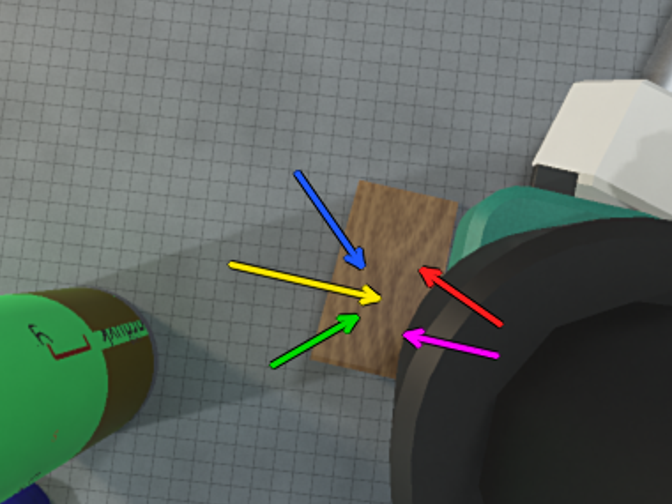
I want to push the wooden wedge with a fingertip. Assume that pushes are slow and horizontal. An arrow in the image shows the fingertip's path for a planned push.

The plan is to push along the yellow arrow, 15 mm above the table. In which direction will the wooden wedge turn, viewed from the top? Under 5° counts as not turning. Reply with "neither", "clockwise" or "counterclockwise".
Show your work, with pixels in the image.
The push goes from (231, 264) to (377, 298).
In the image, it goes mostly right.
The center of mass is at (383, 299).
The push's line passes through the center of mass.
Pushing right, through the center of mass, slides it with almost no turn.
Answer: neither
